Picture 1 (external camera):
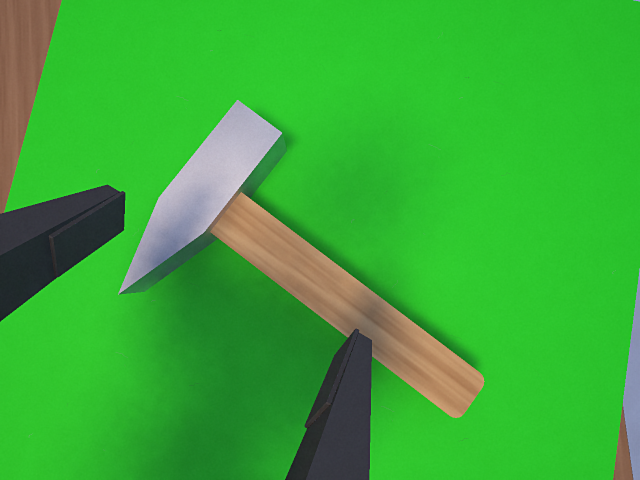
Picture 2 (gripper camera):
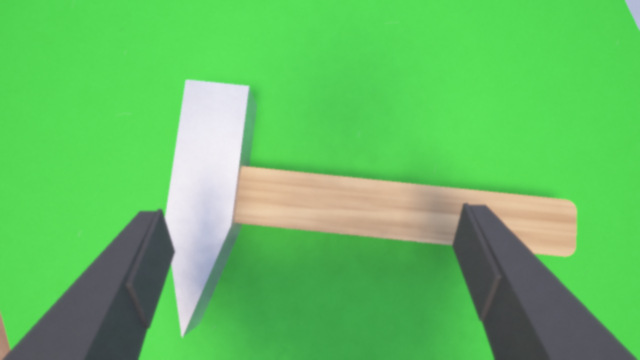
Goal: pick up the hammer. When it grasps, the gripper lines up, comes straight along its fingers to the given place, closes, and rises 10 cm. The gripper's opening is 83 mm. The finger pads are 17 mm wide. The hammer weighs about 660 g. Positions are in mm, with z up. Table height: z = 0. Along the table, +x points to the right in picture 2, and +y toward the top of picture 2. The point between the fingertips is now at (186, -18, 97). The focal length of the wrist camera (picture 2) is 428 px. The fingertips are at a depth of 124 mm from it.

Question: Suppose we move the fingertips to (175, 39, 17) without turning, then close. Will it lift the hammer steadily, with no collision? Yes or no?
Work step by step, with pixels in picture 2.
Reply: Open fingertips: (207, 116) and (376, 113)
Their height above the table: 17 mm
Way in: a finger hits the hammer at (199, 159).
Answer: No
